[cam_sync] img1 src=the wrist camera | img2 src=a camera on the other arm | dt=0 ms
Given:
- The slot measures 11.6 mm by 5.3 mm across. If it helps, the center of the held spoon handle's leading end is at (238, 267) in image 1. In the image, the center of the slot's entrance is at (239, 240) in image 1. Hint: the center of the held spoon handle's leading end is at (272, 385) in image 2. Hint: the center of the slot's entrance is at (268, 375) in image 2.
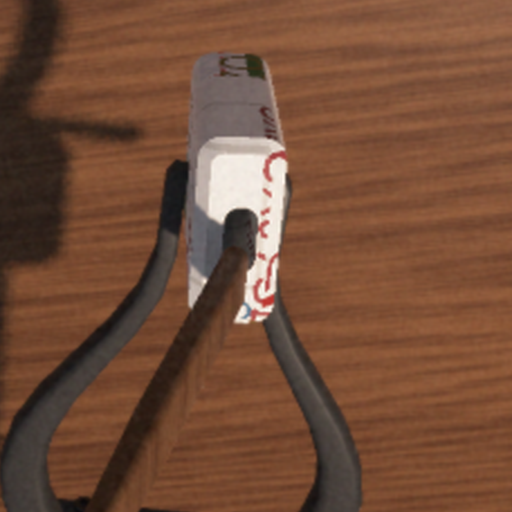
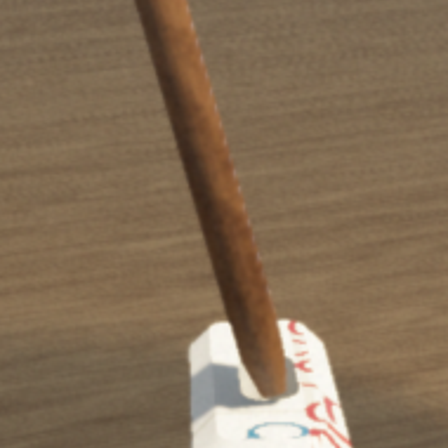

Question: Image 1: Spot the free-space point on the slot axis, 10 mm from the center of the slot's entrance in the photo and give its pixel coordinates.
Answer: (243, 272)

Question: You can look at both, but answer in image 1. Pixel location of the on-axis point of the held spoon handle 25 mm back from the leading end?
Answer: (203, 335)

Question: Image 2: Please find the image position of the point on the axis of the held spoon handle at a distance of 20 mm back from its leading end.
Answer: (210, 172)

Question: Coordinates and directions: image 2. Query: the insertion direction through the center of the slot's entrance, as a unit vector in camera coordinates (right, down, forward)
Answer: [0.01, 0.97, 0.26]

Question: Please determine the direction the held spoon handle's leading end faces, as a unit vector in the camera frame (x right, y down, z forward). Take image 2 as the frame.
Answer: [0.27, 0.95, 0.17]

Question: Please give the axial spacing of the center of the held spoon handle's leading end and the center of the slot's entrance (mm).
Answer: 0.8

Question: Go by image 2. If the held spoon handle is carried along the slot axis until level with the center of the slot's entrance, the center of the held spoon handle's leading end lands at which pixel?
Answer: (272, 393)

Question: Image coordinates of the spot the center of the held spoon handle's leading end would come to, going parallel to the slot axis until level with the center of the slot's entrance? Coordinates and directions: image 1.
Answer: (238, 265)

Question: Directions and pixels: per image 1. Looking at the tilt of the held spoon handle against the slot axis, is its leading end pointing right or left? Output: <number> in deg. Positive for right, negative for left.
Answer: 13.6

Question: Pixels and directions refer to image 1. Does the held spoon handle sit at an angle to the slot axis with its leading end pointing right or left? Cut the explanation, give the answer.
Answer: right

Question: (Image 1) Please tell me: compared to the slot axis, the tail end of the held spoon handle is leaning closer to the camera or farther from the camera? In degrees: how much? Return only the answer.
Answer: 7.8° closer

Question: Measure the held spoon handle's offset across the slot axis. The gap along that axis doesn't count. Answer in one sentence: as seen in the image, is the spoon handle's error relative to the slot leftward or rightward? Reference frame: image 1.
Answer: Its error is leftward.

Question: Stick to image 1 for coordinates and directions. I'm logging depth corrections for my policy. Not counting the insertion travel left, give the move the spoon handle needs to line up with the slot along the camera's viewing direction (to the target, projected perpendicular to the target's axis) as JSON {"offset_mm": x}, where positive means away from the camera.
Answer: {"offset_mm": -4.2}

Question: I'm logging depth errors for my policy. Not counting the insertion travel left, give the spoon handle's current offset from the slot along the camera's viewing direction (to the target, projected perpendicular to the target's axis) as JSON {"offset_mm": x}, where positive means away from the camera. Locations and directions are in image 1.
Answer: {"offset_mm": 4.2}

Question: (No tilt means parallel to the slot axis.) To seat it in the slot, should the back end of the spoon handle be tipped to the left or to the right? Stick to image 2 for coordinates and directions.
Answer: right

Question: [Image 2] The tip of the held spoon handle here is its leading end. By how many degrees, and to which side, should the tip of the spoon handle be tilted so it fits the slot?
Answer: 15.0° to the left
